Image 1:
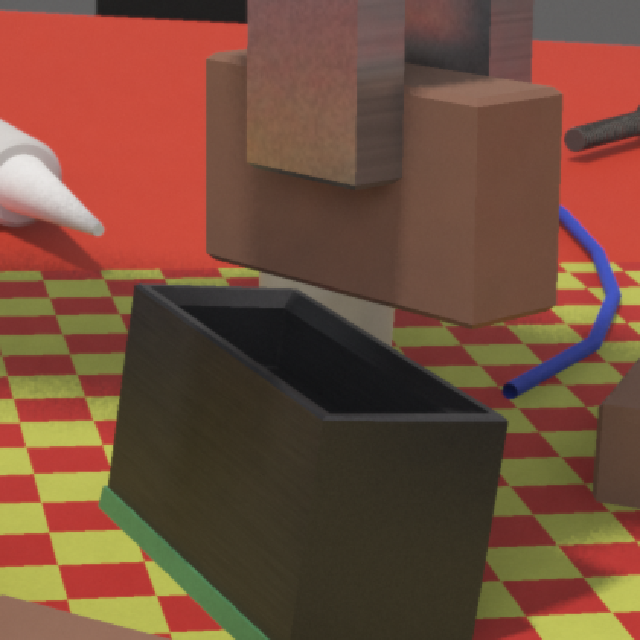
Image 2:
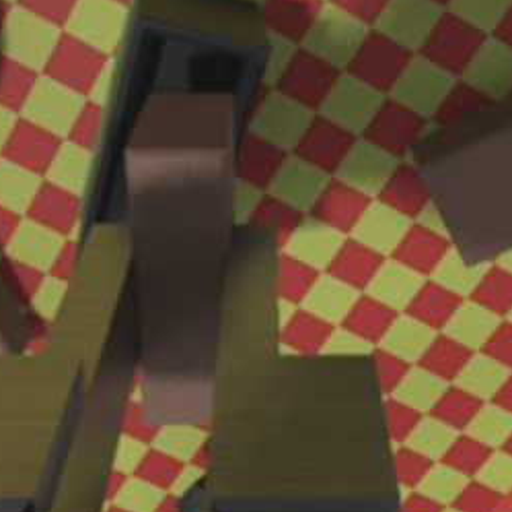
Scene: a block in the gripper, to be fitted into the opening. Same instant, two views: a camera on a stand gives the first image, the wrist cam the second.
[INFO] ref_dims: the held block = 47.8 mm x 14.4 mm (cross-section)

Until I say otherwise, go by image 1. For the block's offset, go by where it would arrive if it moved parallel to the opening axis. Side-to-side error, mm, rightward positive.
6.8 mm

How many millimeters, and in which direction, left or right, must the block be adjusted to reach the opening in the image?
6.8 mm, left

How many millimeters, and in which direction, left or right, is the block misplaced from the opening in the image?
6.8 mm, right

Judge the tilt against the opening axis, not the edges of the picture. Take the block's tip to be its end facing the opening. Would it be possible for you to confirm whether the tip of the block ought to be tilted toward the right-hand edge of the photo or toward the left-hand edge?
It ought to be tilted toward the left-hand edge.

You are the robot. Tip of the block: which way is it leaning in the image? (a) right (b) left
a
